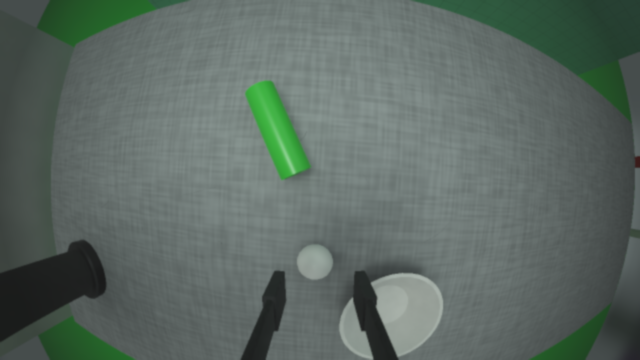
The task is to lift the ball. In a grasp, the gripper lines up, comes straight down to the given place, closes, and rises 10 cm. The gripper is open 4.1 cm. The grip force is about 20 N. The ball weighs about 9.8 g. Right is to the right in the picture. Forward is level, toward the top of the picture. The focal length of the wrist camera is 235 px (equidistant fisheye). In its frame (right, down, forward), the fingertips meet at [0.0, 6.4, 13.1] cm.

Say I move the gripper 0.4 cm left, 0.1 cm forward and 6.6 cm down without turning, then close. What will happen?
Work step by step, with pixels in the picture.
Open fingertips: [291, 251] and [339, 251]
Their height above the table: 1.8 cm
Way in: clear.
The fingers overlap it by 1.4 cm from their tips.
Width at the pads: 3.0 cm
Once gripped, the pads press on it about 10° from head-on.
Weight: about 9.8 g
Center of mass: [314, 261], 0.8 cm horizontally from the middle of where it's gripped
The pads can hold that.
Answer: It's held firmly, and lifts cleanly.
